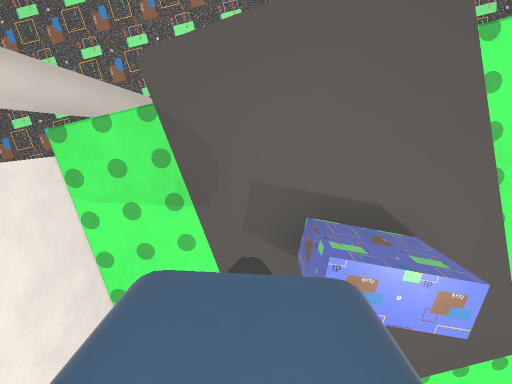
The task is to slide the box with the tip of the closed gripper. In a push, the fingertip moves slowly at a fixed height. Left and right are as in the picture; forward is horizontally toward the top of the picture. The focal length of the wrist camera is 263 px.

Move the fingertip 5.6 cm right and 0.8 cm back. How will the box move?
It slides along with almost no turn.

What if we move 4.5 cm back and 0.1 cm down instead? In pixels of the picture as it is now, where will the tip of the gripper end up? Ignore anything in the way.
(250, 320)

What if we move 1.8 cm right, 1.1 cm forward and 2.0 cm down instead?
(276, 232)

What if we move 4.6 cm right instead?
(322, 260)
